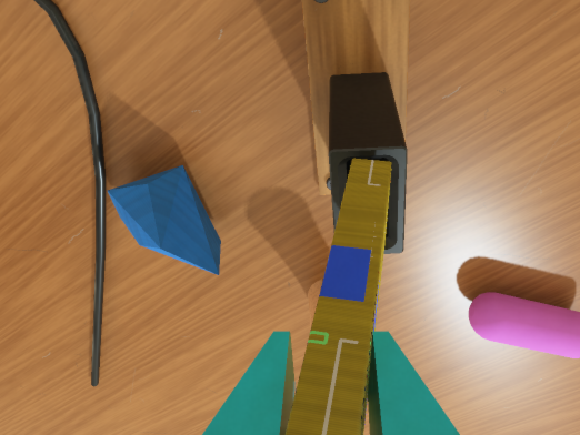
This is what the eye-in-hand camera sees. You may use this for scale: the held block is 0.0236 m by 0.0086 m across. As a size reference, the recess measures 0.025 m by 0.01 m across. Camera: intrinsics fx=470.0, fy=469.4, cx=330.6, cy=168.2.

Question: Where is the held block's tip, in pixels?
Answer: (369, 202)

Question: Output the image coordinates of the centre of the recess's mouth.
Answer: (368, 206)

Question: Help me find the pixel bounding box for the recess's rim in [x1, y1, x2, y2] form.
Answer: [346, 162, 390, 245]

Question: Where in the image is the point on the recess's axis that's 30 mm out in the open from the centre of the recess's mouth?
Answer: (378, 305)

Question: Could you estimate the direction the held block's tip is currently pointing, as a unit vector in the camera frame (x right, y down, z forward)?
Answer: [0.17, -0.56, 0.81]

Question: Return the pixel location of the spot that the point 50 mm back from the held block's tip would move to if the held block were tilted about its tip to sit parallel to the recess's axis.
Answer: (392, 424)

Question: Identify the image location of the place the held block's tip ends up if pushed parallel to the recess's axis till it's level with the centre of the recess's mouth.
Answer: (368, 189)

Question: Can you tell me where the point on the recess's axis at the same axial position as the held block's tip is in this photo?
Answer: (370, 219)

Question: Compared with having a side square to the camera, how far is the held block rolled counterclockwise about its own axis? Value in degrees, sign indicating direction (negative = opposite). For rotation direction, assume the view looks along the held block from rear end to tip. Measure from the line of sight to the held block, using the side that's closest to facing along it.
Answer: 4.8

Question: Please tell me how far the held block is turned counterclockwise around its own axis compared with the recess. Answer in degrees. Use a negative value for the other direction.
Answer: -3.4

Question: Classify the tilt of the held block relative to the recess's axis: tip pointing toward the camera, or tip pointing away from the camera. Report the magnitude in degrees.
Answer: 0.0°

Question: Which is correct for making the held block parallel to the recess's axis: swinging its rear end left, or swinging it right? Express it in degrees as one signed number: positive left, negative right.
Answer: -9.6

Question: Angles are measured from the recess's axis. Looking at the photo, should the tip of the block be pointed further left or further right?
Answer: It should be pointed further left.

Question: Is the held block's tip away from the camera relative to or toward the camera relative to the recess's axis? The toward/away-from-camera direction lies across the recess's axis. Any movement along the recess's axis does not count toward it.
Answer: Toward

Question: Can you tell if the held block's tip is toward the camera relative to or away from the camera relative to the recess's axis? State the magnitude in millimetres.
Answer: Toward, 5.0 mm
